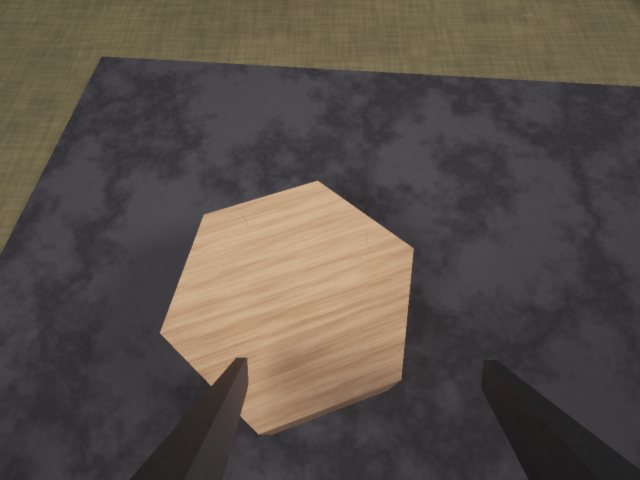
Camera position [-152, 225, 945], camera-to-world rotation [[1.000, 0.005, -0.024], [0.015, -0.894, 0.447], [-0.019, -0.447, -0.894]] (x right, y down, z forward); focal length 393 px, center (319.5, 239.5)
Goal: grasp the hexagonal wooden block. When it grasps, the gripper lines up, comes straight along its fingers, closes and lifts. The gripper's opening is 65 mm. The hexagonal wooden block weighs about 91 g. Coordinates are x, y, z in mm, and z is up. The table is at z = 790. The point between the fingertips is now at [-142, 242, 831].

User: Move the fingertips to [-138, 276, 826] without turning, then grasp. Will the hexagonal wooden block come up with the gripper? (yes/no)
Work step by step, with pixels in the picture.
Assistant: Open fingertips: [271, 263] and [470, 264]
Their height above the table: 36 mm
Way in: clear.
Between the pads: nothing. They close 5 mm short of it.
Answer: no
